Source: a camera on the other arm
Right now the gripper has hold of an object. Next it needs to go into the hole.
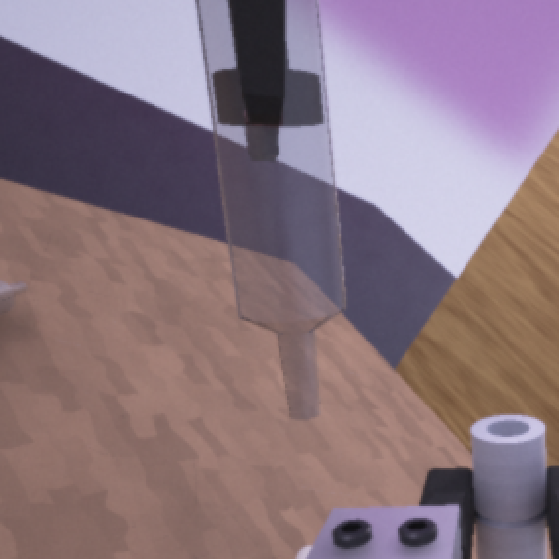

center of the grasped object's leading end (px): (305, 415)
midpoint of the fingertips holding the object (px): (264, 141)
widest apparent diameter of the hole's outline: 44 px
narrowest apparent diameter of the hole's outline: 16 px
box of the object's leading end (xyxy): [290, 410, 320, 420]
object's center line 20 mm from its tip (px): (291, 286)
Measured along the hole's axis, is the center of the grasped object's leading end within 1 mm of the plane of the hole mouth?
no
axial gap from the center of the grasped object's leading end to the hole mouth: 7.6 mm
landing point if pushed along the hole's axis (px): (310, 460)
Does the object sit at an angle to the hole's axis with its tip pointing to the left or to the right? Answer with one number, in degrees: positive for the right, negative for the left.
0.0
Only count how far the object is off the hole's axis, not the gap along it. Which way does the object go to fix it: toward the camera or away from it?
Away from the camera, 6.2 mm.
